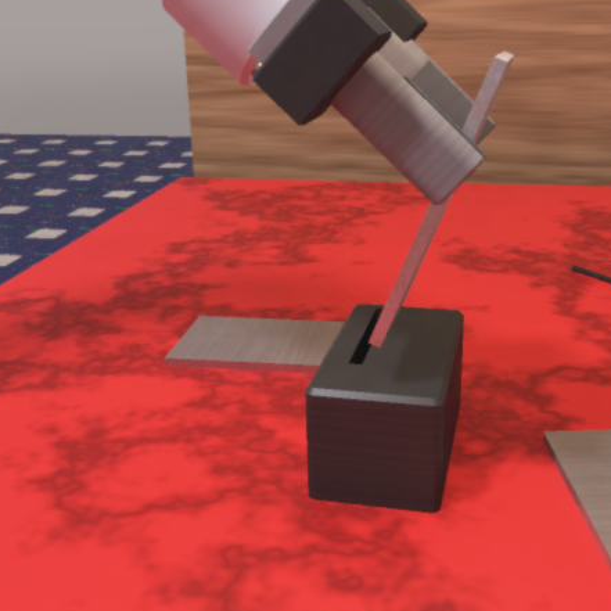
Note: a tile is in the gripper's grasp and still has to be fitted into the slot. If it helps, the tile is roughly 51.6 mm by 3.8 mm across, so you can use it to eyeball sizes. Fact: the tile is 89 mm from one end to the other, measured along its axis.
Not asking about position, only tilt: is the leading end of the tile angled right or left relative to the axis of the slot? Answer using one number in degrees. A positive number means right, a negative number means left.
-22
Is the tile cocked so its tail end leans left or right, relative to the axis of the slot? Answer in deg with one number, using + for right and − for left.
22
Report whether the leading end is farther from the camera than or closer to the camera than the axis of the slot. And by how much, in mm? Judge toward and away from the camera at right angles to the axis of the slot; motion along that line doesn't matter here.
19 mm closer
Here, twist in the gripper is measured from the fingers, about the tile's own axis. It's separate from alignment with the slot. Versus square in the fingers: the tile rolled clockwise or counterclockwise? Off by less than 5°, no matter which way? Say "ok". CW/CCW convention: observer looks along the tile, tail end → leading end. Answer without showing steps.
ok
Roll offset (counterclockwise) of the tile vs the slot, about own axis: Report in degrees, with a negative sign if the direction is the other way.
-1
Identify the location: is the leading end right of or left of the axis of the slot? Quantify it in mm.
6 mm right
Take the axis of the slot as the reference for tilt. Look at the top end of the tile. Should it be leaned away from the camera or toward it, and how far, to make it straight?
Away from the camera, 2 degrees
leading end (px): (388,318)
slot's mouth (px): (369,334)
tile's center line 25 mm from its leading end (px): (418,250)
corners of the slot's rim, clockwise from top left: (376,308), (388,309), (362,364), (348,363)
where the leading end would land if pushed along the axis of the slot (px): (388,356)
